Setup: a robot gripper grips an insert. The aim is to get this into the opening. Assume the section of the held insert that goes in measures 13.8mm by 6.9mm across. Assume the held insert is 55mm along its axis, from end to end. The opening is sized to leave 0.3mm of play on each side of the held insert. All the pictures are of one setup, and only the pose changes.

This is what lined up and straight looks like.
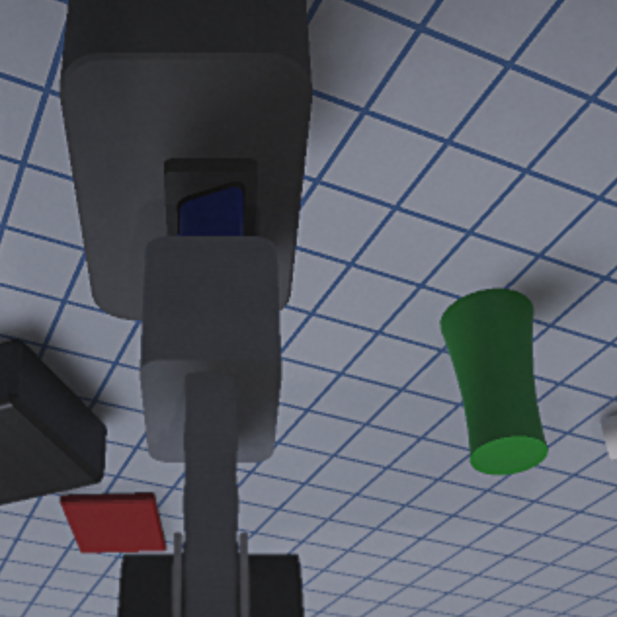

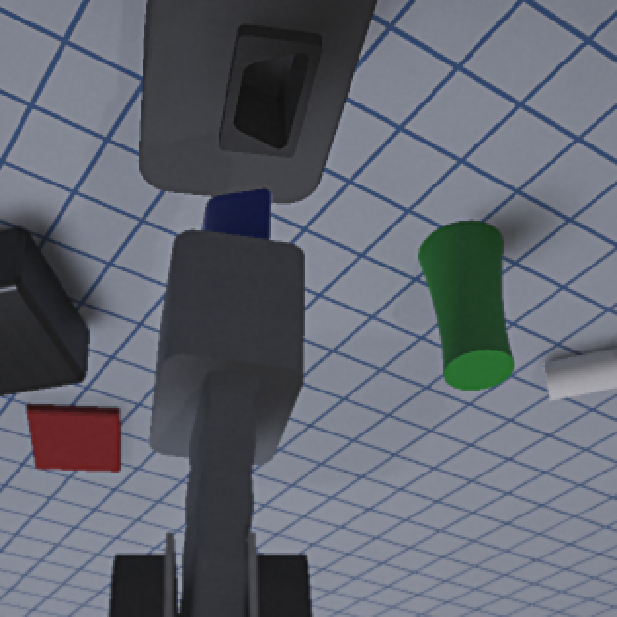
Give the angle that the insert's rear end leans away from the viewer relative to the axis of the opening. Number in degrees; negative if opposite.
0

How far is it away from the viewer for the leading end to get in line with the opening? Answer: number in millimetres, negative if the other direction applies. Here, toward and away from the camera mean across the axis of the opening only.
0.9

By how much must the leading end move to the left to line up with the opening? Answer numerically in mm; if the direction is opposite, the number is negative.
-4.7

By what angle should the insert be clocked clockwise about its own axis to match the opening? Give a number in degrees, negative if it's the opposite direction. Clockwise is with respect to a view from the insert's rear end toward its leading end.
0
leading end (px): (231, 228)
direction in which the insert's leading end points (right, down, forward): [0.05, -0.89, 0.45]
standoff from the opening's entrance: 21.6 mm

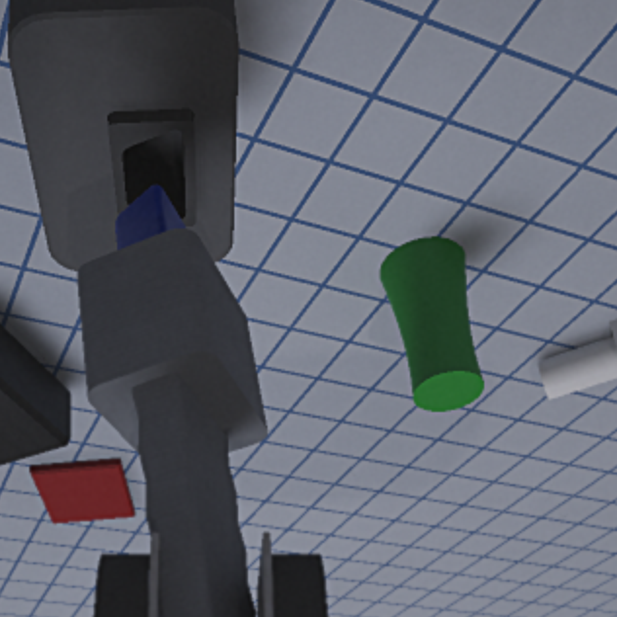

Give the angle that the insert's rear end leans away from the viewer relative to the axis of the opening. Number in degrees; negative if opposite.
0

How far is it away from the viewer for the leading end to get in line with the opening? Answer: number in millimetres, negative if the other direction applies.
4.3

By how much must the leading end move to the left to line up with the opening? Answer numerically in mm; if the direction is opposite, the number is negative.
-0.1

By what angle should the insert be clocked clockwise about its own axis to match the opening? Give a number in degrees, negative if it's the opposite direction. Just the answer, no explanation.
22
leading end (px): (156, 232)
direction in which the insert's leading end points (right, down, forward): [-0.13, -0.88, 0.46]
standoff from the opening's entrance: 12.9 mm

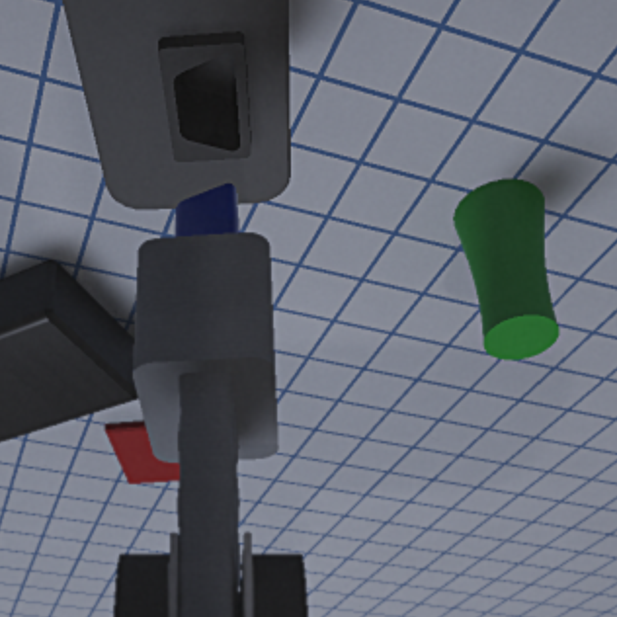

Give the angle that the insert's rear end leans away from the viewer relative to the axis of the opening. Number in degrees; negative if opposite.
0

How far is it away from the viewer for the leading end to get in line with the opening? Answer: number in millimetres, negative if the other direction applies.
0.2

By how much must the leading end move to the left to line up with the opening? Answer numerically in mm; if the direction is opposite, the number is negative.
0.3

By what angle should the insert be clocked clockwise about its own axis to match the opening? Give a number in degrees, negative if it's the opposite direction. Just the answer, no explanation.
0
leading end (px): (209, 228)
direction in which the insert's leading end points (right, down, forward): [0.00, -0.89, 0.45]
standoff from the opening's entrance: 19.8 mm

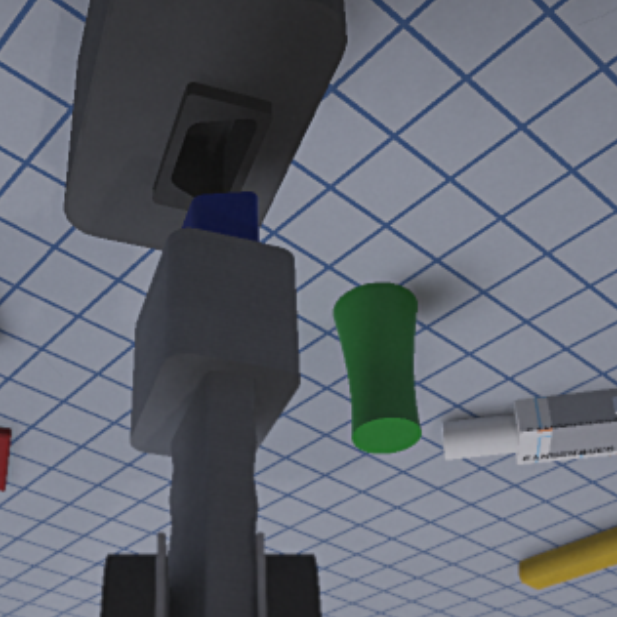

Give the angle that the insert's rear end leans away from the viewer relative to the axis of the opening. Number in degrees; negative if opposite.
0

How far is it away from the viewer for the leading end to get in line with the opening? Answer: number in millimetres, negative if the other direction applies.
-0.1

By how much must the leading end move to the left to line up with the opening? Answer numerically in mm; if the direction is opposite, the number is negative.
0.2

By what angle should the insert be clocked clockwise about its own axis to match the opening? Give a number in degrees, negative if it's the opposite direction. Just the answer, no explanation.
0
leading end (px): (211, 227)
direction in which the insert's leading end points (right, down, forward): [0.00, -0.89, 0.45]
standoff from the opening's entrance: 10.3 mm
